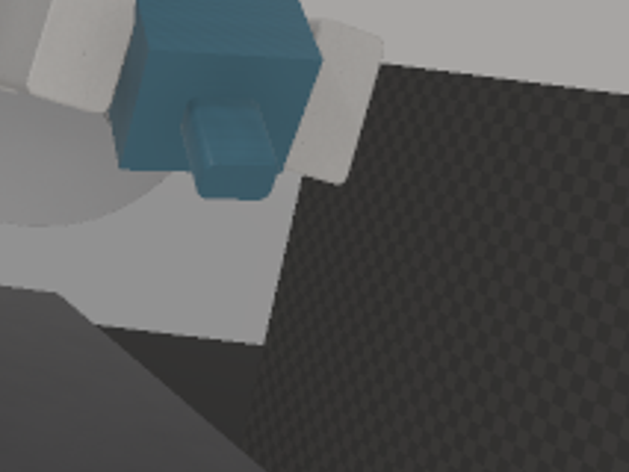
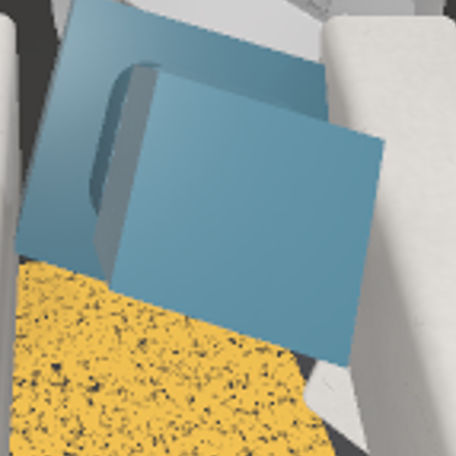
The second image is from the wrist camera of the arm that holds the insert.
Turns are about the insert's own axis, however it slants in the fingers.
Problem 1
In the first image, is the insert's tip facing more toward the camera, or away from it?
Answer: Toward

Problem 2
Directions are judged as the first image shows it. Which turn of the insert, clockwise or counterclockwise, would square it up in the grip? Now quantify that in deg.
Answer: Clockwise, 16 degrees
